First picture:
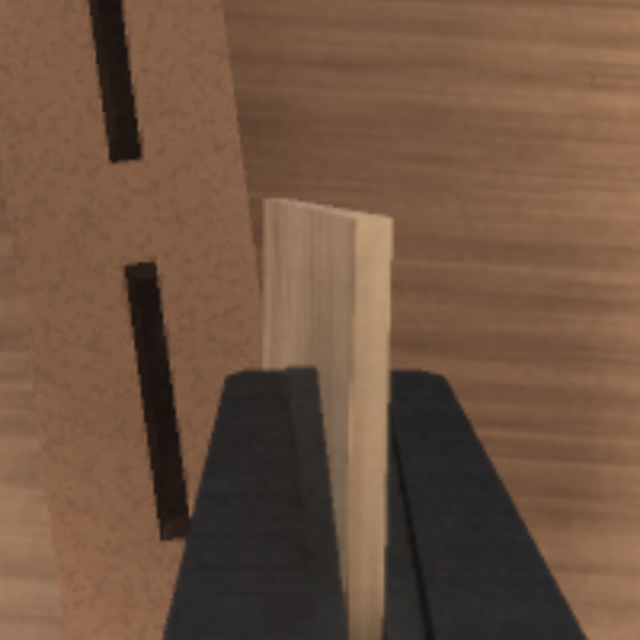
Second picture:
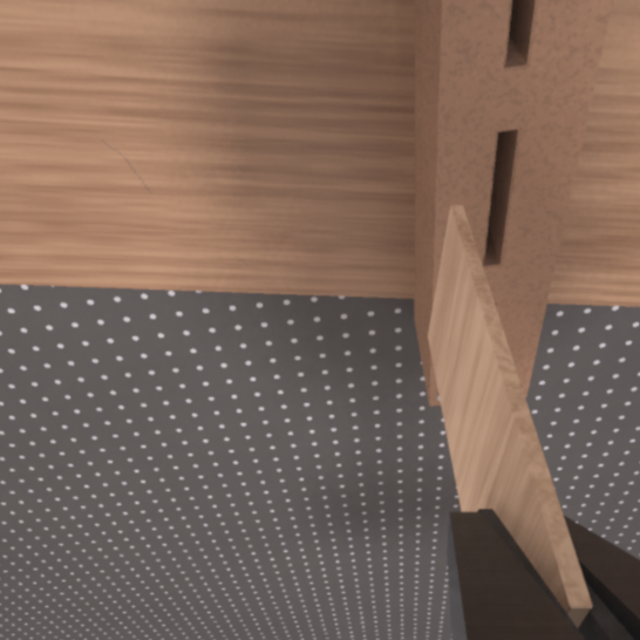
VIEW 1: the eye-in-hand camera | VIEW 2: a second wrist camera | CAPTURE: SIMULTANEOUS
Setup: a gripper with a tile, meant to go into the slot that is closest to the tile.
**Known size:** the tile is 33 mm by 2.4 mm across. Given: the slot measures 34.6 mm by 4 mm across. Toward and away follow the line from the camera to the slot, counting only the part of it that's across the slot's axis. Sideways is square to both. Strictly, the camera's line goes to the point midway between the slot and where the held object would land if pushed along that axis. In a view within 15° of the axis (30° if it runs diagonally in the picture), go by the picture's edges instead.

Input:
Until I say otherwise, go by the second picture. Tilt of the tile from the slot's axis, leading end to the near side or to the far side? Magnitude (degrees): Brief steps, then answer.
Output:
If it were straight, the tile would be seen about 42° from end-on
It's seen about 35° from end-on
Its back end leans 42 - 35 = 7° to the near side, so its leading end points to the far side
Answer: 7° to the far side
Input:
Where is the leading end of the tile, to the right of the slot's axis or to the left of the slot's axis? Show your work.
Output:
Leading end at (443, 275), slot at (499, 205)
Gap along the axis ≈ 15.3 mm
Pushed straight in, it lands at (433, 231)
Its miss has a component of 70.6 px left
Scale that way ≈ 4.65 px/mm
Offset = 70.6 / 4.65 = 15.2 mm
Answer: Left
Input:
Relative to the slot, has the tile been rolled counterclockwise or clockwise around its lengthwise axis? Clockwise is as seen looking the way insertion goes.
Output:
Clockwise
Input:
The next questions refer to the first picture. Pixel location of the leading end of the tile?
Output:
(273, 345)
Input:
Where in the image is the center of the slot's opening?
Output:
(158, 401)
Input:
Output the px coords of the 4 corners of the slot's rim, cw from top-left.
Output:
(123, 264), (155, 260), (192, 537), (160, 542)
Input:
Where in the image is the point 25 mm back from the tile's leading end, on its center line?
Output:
(290, 370)
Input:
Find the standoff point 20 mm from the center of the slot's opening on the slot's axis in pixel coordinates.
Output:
(152, 405)
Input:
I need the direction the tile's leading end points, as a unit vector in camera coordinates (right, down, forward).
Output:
[0.00, -0.16, 0.99]
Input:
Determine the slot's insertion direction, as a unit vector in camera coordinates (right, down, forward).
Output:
[0.03, -0.05, 1.00]
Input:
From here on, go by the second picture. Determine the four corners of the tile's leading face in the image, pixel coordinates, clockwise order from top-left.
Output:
(450, 204), (462, 204), (437, 335), (427, 335)
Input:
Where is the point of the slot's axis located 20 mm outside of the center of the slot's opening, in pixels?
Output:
(519, 263)
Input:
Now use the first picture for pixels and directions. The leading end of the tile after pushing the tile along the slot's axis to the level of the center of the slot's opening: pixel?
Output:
(268, 347)
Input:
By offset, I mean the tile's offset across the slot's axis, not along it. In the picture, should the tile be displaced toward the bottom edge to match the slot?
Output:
Yes
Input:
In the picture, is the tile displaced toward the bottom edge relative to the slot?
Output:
No
